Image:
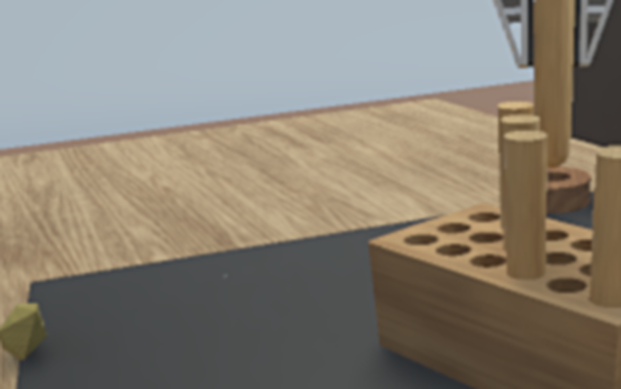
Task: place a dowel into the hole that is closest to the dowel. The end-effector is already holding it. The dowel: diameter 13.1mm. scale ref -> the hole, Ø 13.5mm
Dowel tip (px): (551, 167)
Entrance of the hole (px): (551, 235)

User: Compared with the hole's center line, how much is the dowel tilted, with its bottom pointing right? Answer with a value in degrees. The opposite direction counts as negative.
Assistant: 0
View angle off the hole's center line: 71°

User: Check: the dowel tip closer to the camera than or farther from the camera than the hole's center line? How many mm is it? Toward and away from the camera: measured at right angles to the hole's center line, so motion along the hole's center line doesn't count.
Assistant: Hard to tell from this view: somewhere between 2.0 mm closer and 9.0 mm farther. I'd look again from closer, or from another side.
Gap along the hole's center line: 24.4 mm
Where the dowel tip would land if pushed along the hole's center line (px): (550, 233)
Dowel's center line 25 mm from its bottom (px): (552, 94)
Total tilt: 0°
